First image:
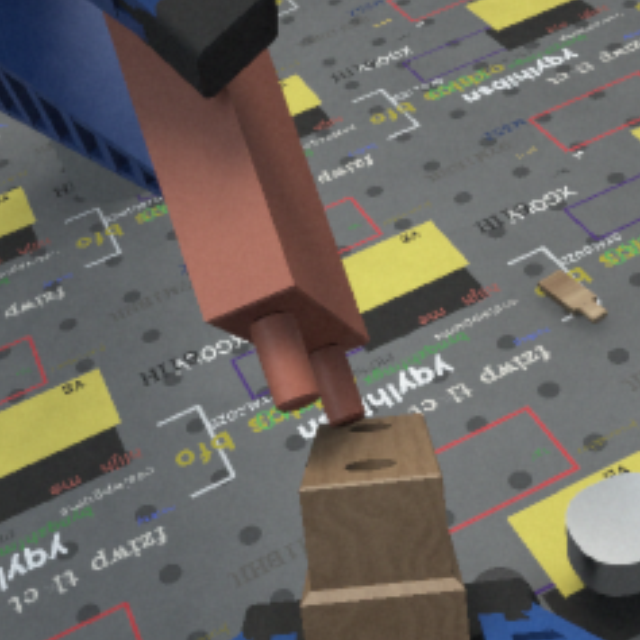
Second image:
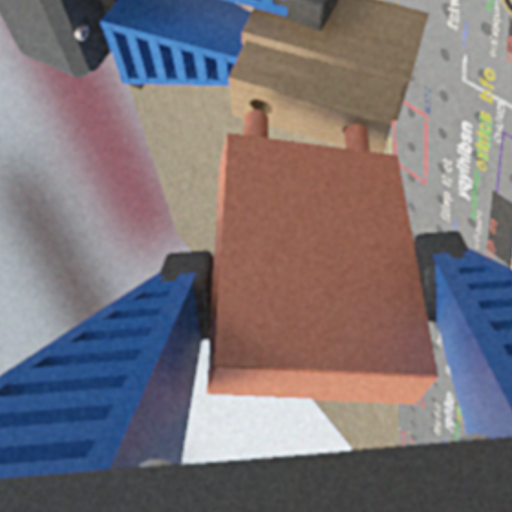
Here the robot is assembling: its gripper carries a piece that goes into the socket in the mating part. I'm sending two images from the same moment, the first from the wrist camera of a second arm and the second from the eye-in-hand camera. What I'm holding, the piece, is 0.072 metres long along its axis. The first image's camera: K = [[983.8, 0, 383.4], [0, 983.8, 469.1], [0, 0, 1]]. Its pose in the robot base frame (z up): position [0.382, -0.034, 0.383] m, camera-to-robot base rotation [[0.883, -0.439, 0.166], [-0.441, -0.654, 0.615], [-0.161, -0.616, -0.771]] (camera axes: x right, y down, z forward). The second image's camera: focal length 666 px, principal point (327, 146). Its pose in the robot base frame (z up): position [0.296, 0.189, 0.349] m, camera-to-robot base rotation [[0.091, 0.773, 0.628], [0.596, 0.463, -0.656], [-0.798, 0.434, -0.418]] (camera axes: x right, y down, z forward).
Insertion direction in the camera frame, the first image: [0.10, 0.97, 0.23]
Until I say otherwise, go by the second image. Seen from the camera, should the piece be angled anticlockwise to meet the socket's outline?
Yes
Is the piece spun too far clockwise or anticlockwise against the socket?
clockwise
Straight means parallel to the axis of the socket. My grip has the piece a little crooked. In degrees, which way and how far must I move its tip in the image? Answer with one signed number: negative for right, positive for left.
-17°
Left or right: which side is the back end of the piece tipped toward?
Right
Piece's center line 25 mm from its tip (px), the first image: (274, 261)
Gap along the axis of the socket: 5 mm
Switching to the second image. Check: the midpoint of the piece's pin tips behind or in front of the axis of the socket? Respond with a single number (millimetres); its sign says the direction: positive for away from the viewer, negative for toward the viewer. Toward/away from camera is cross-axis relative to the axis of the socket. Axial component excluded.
-6
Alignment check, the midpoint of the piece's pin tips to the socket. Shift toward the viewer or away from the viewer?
Away
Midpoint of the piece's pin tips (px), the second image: (306, 124)
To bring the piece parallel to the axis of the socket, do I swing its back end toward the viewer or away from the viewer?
Away
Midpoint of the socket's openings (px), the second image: (307, 120)
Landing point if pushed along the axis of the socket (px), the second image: (312, 109)
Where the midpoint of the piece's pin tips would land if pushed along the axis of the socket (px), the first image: (330, 447)
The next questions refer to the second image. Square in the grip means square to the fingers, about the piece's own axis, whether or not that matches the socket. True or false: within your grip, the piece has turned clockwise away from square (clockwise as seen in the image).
True
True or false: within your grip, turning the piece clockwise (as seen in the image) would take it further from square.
True
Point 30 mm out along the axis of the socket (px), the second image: (272, 213)
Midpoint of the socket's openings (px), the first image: (370, 444)
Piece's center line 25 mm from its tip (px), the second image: (311, 197)
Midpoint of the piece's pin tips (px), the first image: (326, 414)
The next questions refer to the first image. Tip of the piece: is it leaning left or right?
Right.
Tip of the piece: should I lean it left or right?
Left.
